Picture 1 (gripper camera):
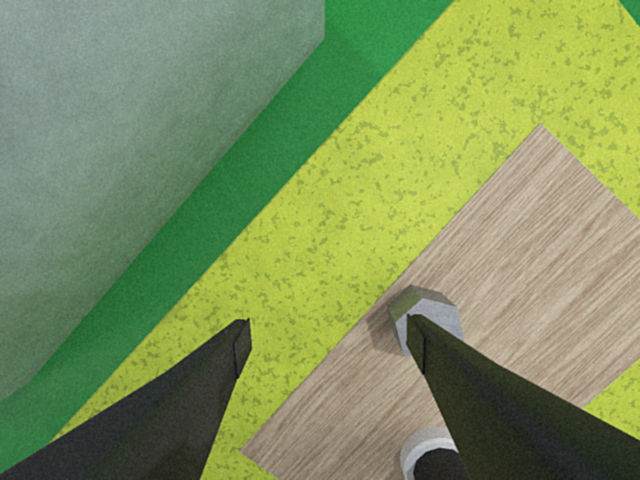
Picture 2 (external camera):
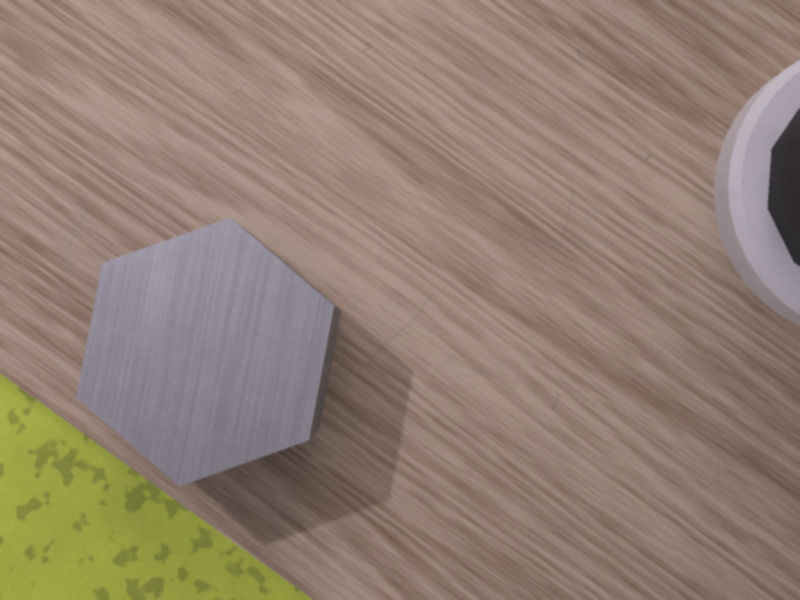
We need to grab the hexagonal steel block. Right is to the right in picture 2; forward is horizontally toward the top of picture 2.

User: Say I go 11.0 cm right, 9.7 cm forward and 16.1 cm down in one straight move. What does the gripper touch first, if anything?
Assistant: Nothing
